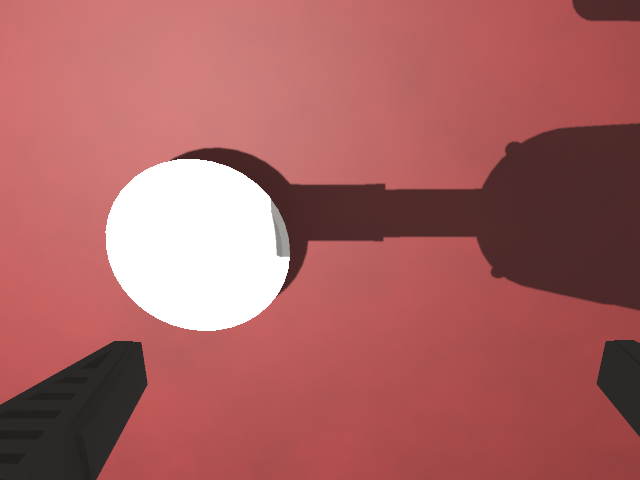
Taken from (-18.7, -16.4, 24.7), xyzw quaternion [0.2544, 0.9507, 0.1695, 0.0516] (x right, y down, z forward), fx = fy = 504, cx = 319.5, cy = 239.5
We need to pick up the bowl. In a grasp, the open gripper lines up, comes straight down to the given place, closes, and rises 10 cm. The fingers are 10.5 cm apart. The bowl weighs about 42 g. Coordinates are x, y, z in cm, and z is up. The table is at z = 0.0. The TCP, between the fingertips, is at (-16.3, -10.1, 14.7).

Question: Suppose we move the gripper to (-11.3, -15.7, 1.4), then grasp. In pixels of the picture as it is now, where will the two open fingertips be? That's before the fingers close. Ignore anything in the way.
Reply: (82, 152) and (307, 150)

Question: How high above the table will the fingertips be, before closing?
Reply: 1.4 cm

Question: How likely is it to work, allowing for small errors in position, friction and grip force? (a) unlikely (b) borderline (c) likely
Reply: a

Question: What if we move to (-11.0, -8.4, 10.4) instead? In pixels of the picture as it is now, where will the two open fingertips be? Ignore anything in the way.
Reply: (93, 391) and (400, 391)

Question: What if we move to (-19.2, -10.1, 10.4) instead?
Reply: (270, 239) and (620, 237)

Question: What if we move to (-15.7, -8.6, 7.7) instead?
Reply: (220, 289) and (503, 288)

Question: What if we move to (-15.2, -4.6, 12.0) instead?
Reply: (249, 453) and (579, 453)

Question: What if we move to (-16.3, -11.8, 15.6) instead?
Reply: (79, 325) and (593, 324)
